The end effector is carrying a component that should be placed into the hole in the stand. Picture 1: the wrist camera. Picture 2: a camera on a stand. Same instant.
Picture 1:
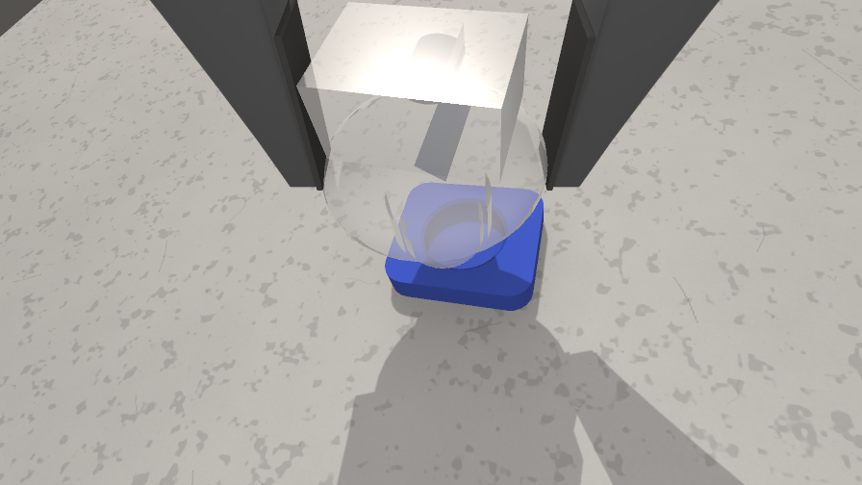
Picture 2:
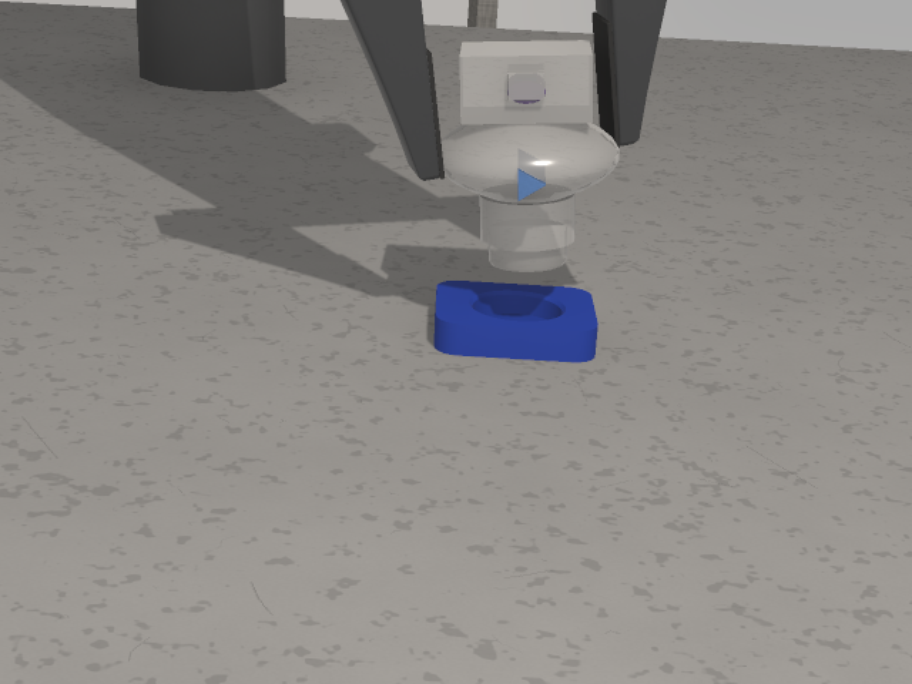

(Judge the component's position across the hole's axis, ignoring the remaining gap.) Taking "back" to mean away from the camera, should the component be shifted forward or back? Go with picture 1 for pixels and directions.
back
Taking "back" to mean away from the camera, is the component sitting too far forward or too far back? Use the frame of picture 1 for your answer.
too far forward
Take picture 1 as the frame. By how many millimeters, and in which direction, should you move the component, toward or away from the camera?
6.8 mm away from the camera
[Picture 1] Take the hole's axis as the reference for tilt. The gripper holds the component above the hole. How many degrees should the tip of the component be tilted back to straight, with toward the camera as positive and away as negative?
+3.2°
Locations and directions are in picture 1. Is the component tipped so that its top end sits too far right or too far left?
right
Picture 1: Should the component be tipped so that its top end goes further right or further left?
left
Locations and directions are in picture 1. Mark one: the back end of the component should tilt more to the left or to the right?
left
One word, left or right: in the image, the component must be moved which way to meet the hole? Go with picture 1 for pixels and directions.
right
